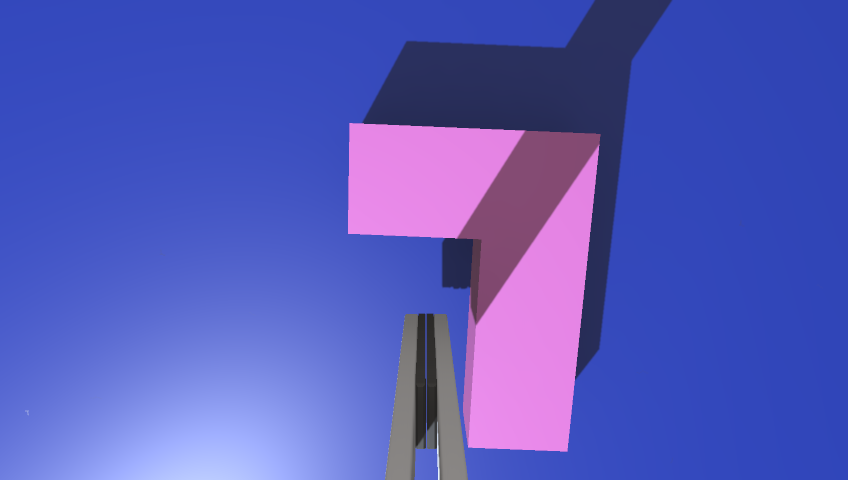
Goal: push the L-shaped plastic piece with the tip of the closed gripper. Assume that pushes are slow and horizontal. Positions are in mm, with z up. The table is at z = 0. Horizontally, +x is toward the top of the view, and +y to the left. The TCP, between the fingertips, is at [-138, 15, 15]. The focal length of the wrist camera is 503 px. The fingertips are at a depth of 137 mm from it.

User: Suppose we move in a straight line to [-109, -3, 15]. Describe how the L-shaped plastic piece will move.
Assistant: It slides along with almost no turn.

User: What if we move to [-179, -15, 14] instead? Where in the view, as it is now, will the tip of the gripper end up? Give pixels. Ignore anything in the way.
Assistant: [530, 472]

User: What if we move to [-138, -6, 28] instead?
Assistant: [514, 356]

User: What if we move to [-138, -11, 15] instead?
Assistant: [522, 337]

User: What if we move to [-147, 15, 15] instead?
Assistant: [425, 366]

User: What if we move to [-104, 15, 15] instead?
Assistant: [426, 211]
